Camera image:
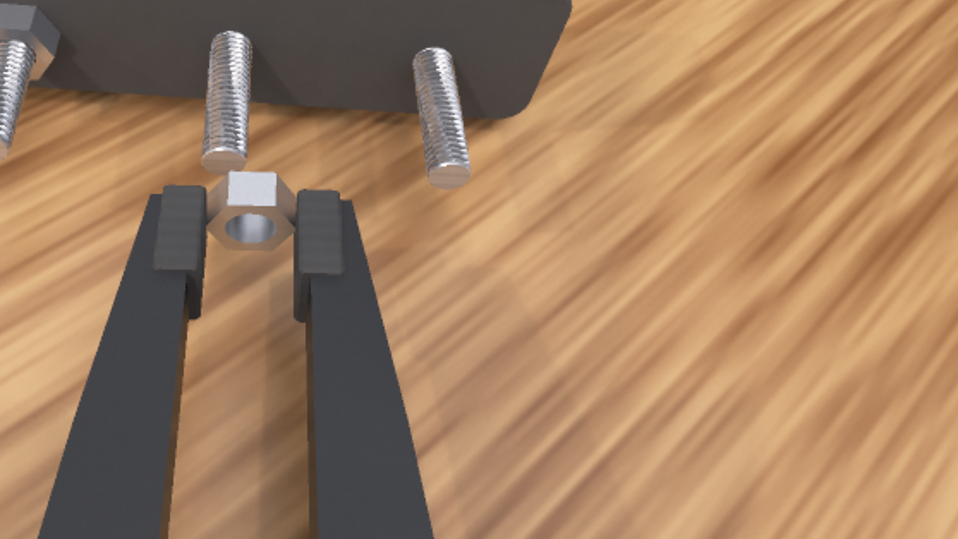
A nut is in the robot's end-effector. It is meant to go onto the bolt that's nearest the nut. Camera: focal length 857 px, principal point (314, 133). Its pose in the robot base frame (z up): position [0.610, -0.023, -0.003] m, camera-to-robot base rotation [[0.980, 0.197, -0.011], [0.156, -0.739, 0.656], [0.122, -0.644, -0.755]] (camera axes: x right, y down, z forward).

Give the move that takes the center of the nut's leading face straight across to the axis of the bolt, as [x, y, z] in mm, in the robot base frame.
[-4.9, -0.9, -1.4]
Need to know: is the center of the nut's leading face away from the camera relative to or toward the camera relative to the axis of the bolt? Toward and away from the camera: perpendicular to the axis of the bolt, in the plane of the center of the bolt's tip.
toward
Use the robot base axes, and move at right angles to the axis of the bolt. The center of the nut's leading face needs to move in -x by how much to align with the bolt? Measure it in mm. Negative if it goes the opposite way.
+4.9
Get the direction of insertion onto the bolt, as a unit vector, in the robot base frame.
[-0.17, 0.98, 0.00]
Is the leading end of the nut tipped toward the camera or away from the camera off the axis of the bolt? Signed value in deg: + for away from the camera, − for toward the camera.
0
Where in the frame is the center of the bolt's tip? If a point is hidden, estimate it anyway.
(223, 163)
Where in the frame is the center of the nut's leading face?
(252, 194)
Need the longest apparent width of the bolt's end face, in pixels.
45
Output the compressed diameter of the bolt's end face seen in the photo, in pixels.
28
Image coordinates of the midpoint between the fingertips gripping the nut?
(251, 213)
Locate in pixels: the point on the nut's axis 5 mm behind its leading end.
(251, 219)
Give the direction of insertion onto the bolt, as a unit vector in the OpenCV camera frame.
[-0.02, -0.76, 0.65]
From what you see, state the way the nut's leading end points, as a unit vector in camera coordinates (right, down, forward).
[-0.02, -0.76, 0.65]
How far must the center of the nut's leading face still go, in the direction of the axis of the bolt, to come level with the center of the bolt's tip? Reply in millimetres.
7.3 mm
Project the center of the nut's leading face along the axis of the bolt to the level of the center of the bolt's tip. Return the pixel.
(253, 159)
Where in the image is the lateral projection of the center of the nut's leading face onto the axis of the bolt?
(221, 197)
